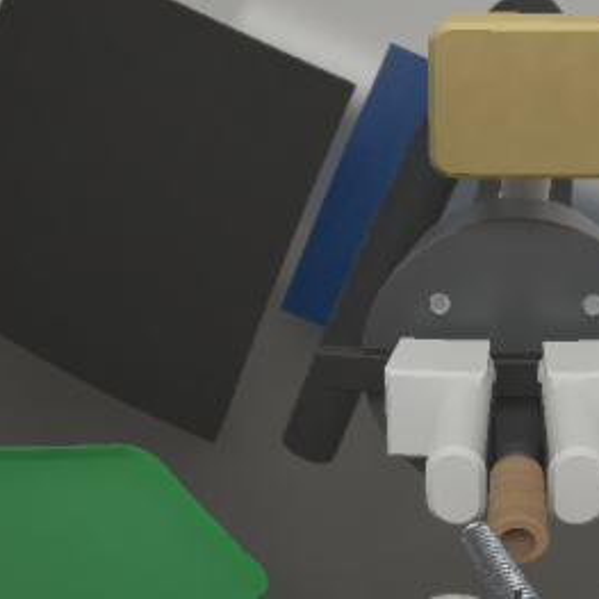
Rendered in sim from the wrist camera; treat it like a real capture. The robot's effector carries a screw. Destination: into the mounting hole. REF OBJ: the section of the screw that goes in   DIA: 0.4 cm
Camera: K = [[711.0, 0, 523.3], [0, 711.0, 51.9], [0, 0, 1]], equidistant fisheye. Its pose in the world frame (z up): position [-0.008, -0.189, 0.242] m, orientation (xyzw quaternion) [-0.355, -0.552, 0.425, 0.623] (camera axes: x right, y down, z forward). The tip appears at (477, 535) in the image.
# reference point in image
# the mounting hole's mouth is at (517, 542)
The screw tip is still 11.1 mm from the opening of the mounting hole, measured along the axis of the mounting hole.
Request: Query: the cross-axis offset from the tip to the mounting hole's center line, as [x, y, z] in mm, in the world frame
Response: [-0.3, 7.4, -6.1]

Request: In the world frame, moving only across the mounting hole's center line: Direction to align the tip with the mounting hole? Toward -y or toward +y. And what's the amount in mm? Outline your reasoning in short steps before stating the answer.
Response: Move to the right ≈ 4.8 mm, along [0.02, 0.94, 0.35]
Move away from the viewer ≈ 8.3 mm, along [-0.04, 0.35, -0.94]
y: 4.8 × 0.94 + 8.3 × 0.35 = 7.4 mm
So: 7.4 mm +y

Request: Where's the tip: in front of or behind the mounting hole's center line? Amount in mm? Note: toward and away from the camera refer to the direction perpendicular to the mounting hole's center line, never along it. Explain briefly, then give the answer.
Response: Tip at (477, 535), mounting hole at (517, 542)
Gap along the axis ≈ 11.1 mm
Pushed straight in, it lands at (481, 489)
Its miss has a component of 51.7 px toward the viewer
Scale that way ≈ 6.24 px/mm
Offset = 51.7 / 6.24 = 8.3 mm
So: 8.3 mm in front

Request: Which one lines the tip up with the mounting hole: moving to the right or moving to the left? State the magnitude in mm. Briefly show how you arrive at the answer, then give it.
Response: Tip at (477, 535), mounting hole at (517, 542)
Gap along the axis ≈ 11.1 mm
Pushed straight in, it lands at (481, 489)
Its miss has a component of 37.9 px to the left
Scale that way ≈ 7.9 px/mm
Offset = 37.9 / 7.9 = 4.8 mm
So: 4.8 mm right

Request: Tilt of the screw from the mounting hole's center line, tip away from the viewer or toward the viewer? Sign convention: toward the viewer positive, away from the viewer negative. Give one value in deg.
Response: -3

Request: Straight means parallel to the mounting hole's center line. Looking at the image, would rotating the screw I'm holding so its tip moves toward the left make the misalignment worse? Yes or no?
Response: Yes

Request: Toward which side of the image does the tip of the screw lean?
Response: Left

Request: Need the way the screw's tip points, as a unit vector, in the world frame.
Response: [-0.95, -0.28, -0.12]

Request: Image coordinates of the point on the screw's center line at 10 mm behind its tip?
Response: (504, 580)

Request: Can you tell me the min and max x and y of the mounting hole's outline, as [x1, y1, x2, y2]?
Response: [498, 528, 536, 556]

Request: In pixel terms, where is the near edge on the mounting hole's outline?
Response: (518, 527)

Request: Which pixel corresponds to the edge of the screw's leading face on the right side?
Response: (493, 533)
